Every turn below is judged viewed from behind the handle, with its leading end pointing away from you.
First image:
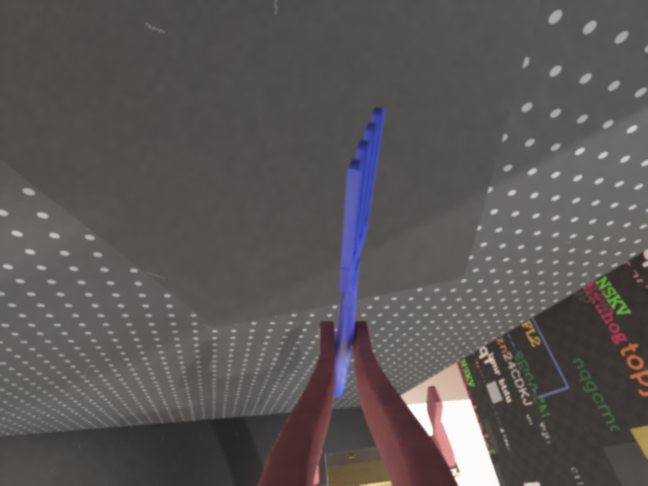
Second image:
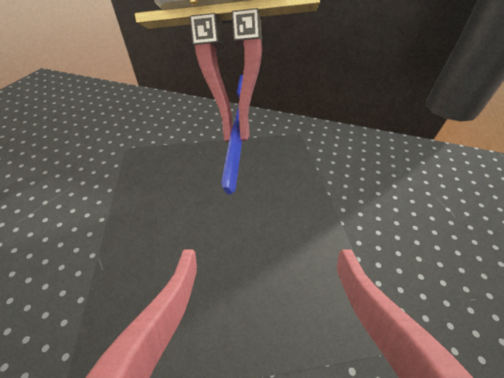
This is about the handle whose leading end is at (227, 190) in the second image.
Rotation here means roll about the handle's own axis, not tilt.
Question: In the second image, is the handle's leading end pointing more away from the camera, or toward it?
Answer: toward

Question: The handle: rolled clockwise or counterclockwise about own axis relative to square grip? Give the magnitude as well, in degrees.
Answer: clockwise, 18 degrees
